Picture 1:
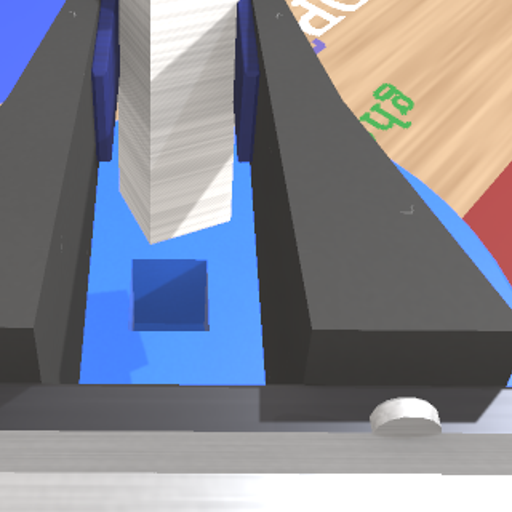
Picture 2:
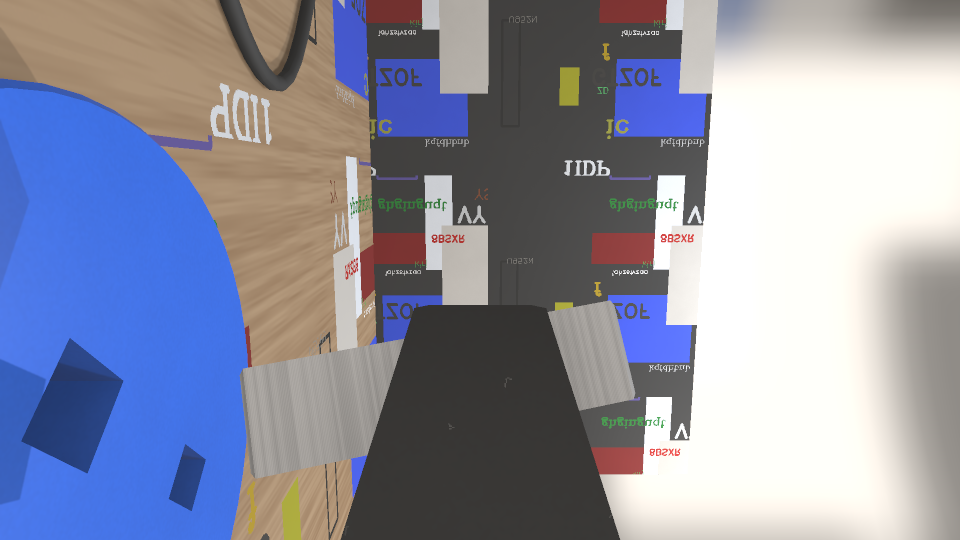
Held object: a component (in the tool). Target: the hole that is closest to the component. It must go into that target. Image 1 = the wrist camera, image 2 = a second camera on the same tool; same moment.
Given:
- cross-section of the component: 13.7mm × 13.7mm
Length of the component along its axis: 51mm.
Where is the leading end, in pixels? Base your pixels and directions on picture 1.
(173, 208)

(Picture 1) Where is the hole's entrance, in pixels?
(169, 293)

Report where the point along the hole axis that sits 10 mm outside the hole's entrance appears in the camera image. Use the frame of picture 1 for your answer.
(169, 258)

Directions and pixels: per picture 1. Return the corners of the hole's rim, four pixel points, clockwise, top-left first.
(132, 259), (207, 259), (209, 331), (127, 330)

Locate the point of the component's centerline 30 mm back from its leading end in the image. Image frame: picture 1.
(175, 43)

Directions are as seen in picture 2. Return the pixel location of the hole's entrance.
(78, 407)

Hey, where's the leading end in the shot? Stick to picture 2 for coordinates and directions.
(259, 420)

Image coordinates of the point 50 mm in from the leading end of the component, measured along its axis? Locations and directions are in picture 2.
(603, 352)

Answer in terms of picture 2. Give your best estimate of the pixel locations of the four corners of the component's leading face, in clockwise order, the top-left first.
(239, 375), (266, 376), (276, 460), (250, 473)

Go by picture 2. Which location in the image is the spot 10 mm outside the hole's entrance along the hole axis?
(151, 407)

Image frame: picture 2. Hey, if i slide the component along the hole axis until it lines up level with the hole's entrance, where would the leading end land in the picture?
(76, 420)

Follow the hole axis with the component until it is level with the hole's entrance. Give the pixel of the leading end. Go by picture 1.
(172, 302)

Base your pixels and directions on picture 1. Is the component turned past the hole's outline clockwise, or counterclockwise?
counterclockwise

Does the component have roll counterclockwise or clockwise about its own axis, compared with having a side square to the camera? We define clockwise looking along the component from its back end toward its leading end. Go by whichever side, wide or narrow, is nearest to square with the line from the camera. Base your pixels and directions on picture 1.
counterclockwise

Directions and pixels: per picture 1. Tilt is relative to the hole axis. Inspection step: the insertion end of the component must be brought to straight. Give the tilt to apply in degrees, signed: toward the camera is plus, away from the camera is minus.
-12°

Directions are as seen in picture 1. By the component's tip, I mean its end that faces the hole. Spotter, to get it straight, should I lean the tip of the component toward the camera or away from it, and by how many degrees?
Away from the camera, 12°

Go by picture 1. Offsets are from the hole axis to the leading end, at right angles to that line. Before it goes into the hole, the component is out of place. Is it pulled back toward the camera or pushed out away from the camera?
Pulled back

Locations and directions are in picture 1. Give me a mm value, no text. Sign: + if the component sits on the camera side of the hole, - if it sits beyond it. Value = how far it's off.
2

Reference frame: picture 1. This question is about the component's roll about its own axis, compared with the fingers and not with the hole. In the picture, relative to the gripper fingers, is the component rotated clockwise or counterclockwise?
It's rotated counterclockwise.

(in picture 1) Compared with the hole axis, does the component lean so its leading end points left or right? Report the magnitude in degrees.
0°
